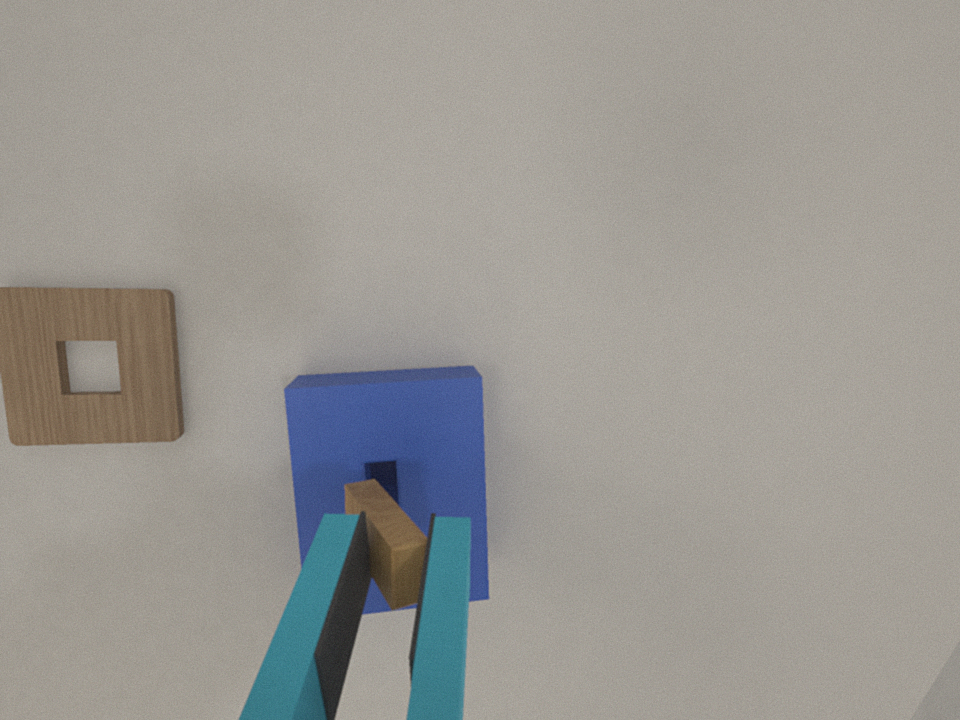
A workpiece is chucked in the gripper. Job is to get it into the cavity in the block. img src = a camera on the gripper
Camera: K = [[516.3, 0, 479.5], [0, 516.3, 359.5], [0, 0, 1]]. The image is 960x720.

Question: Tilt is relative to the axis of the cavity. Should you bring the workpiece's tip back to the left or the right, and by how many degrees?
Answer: The right, 20°
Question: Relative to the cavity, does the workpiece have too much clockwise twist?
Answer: Yes.
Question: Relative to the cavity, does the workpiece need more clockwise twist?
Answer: No.
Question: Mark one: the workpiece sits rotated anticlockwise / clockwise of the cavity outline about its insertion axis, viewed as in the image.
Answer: clockwise
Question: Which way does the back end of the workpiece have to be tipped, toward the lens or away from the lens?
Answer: Away from the lens
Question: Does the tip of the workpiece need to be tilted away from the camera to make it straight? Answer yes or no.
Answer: no
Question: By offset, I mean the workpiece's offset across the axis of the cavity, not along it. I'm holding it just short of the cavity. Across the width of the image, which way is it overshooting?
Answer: To the left.
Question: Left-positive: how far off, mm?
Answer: 6.0 mm
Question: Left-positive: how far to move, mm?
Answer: -6.0 mm
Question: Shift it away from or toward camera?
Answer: Toward
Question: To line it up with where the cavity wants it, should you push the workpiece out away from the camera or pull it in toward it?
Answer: Pull in
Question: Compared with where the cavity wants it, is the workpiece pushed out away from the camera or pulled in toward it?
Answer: Pushed out
